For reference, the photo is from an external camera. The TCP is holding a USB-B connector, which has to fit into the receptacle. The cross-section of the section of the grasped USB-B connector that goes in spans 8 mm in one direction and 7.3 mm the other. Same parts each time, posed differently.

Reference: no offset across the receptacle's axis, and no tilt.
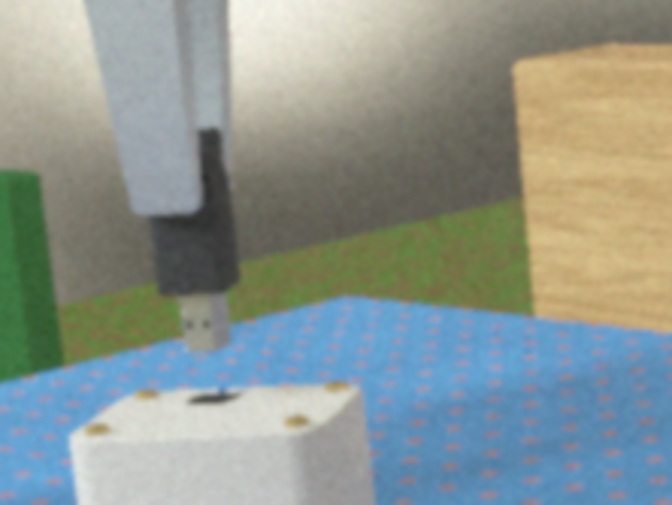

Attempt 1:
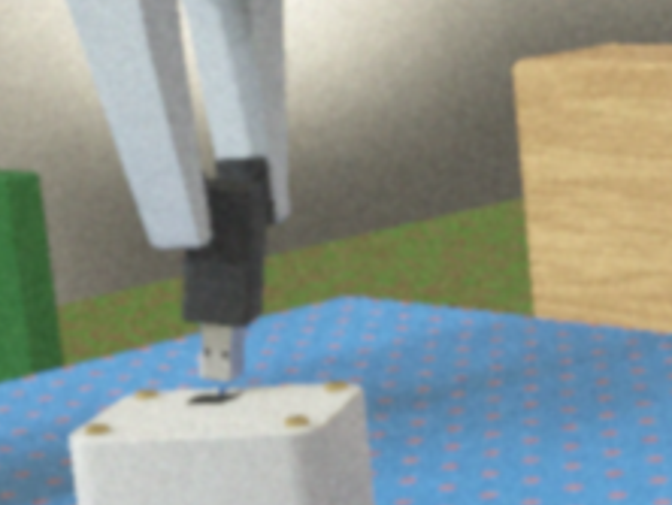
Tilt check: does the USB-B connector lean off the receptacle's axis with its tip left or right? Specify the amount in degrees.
Left, 9°
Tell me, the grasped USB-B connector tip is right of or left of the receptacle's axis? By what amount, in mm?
Right, 1.9 mm
